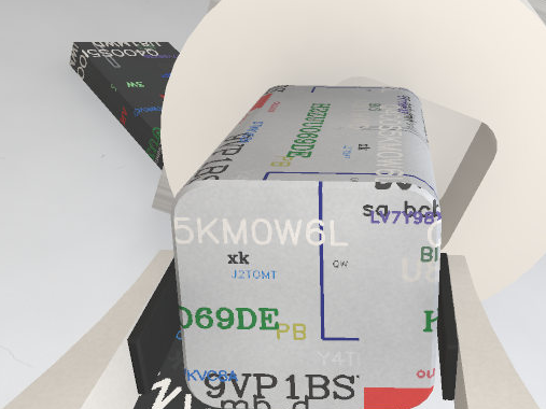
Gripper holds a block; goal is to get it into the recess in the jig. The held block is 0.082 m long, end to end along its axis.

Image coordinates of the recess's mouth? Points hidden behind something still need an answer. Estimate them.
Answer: (391, 173)
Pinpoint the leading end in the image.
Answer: (341, 162)
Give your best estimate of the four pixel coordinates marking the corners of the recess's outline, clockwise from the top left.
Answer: (339, 66), (509, 131), (435, 264), (282, 211)
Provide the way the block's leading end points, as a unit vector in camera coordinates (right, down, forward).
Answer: [0.00, -0.27, 0.96]
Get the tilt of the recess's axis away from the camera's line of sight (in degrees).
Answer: 30°
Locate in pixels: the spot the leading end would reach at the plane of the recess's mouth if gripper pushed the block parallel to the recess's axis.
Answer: (342, 155)
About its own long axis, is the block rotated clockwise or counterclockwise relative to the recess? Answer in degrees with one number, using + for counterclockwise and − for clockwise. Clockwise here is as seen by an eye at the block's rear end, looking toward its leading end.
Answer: 21
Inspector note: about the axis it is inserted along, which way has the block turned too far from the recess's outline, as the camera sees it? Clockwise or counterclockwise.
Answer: counterclockwise
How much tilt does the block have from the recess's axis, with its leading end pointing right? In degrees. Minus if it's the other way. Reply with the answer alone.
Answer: 0
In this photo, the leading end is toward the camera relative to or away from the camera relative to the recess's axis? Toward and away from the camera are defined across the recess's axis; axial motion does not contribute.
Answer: toward
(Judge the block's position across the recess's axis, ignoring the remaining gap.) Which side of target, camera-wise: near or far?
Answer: Near.
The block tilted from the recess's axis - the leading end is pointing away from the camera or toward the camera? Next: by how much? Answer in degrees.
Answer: away, 9°
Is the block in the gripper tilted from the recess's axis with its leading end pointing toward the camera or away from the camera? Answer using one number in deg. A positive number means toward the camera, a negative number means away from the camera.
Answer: -9
